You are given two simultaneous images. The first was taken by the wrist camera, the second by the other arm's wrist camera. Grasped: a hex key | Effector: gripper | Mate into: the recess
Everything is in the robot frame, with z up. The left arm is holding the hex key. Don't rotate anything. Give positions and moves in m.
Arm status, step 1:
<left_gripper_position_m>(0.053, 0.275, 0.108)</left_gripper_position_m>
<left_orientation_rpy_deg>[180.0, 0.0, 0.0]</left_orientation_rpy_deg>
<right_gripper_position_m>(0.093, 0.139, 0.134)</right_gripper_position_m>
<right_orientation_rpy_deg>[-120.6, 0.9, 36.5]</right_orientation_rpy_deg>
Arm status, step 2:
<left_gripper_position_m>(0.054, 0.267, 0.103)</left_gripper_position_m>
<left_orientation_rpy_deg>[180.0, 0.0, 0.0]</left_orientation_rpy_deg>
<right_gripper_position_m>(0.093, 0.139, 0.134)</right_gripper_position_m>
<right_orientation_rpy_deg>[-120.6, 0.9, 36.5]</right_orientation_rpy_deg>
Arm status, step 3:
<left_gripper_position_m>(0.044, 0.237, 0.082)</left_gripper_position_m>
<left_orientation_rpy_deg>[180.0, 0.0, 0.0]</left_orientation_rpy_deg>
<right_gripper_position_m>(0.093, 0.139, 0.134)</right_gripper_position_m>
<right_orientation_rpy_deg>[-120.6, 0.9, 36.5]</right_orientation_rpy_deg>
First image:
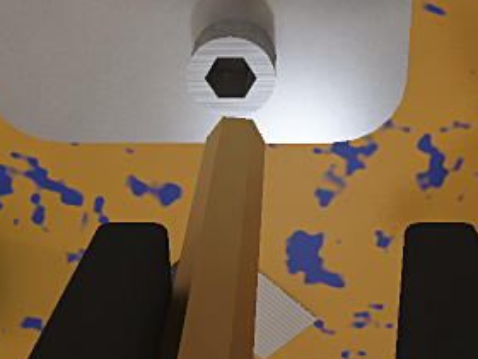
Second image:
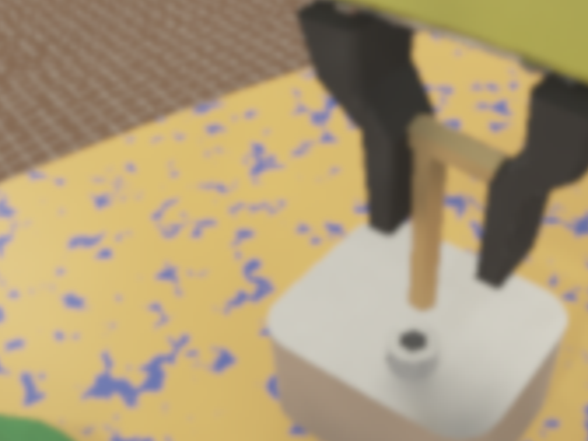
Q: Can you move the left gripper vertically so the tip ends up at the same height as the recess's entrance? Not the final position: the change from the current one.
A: (0.000, 0.000, -0.015)
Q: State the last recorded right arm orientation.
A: [-120.6, 0.9, 36.5]
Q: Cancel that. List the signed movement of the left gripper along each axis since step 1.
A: (-0.009, -0.038, -0.026)
